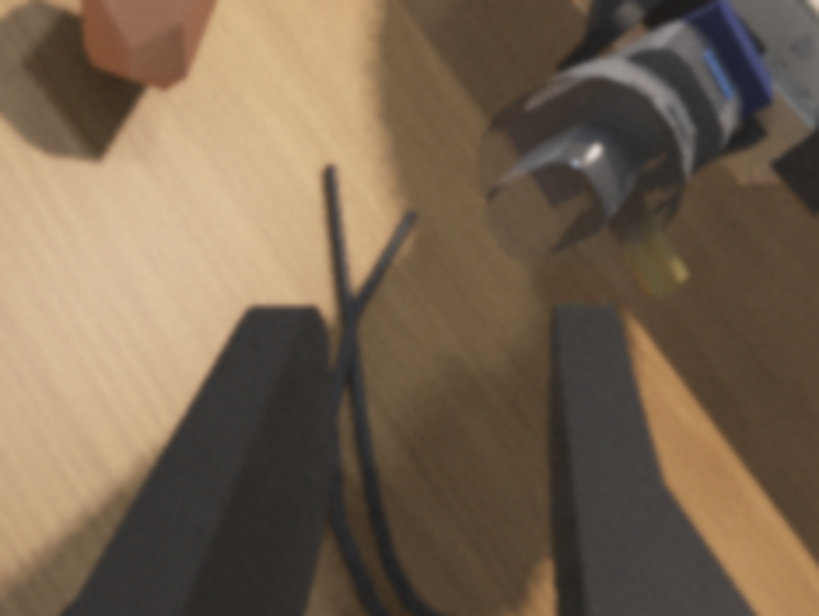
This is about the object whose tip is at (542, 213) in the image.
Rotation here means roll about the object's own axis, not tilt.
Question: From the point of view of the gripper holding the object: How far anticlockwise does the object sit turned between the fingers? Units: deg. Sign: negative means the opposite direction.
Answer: 13
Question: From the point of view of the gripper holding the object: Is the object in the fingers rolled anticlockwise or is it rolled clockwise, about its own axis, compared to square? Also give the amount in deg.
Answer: anticlockwise, 13°
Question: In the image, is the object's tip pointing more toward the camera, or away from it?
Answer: toward
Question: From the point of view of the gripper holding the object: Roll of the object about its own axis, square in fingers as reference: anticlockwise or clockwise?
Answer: anticlockwise
